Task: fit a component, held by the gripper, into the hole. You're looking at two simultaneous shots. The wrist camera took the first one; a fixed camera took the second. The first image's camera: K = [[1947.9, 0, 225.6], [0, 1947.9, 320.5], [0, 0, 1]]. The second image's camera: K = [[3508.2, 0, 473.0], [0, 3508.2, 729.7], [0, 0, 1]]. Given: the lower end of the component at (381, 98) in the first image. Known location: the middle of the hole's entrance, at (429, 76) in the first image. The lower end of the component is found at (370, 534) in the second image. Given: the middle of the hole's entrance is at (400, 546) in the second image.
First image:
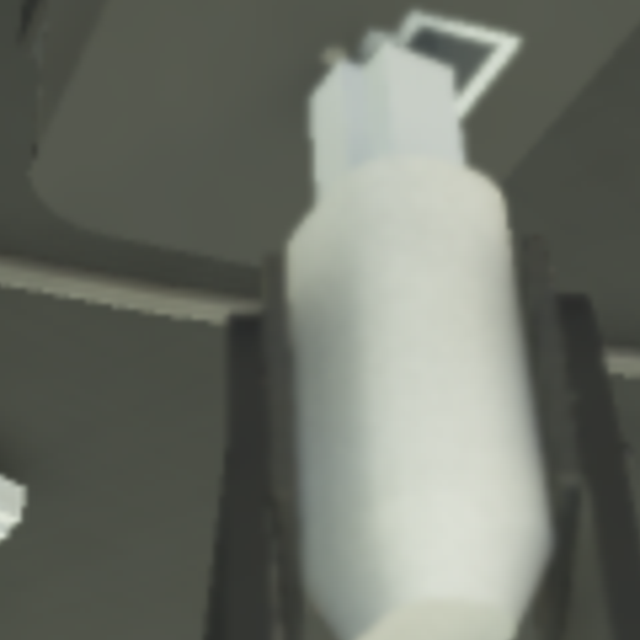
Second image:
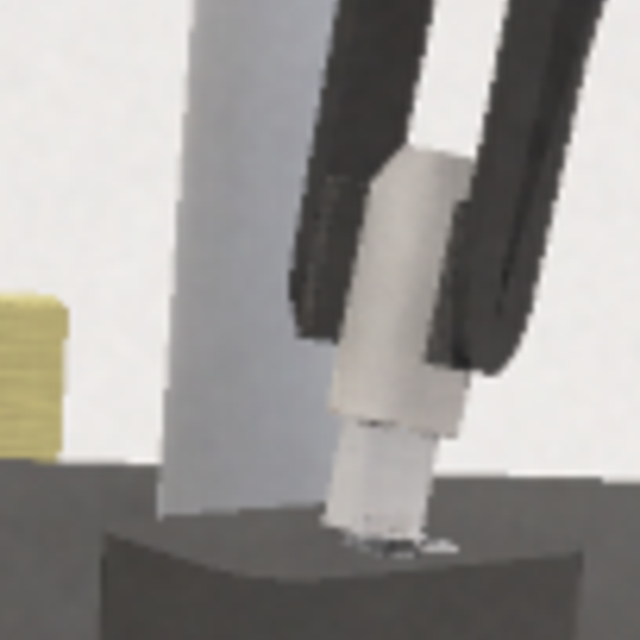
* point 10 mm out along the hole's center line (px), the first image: (432, 175)
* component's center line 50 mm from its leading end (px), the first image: (430, 610)
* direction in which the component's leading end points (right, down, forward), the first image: [-0.02, -0.77, 0.63]
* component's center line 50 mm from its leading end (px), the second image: (443, 172)
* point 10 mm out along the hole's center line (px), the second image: (406, 474)
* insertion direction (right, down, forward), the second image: [-0.08, 0.97, 0.24]
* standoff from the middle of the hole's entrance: 1.2 mm
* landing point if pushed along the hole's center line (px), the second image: (370, 543)
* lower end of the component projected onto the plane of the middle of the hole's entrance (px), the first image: (381, 87)

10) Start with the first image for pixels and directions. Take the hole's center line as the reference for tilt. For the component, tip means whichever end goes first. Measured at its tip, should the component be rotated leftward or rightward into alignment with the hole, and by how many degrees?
Rightward, 3°

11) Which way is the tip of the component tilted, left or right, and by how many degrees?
Left, 3 degrees

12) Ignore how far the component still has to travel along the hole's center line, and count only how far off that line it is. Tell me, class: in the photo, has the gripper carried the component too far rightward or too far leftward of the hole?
It has carried it too far leftward.

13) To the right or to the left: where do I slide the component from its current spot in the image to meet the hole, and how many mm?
To the right, 4.1 mm

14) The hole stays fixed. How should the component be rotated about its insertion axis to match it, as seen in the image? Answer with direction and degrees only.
counterclockwise 8 degrees

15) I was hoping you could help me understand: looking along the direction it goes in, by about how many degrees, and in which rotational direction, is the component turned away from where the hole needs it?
8° clockwise

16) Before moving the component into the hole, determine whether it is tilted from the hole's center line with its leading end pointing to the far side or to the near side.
far side

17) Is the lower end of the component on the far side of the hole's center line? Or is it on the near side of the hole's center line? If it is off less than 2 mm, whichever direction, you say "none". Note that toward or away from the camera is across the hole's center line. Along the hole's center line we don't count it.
none

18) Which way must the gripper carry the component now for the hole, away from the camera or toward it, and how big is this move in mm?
Toward the camera, 1.3 mm.

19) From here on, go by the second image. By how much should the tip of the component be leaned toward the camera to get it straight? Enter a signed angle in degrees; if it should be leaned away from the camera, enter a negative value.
-7°

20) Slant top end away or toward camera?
toward
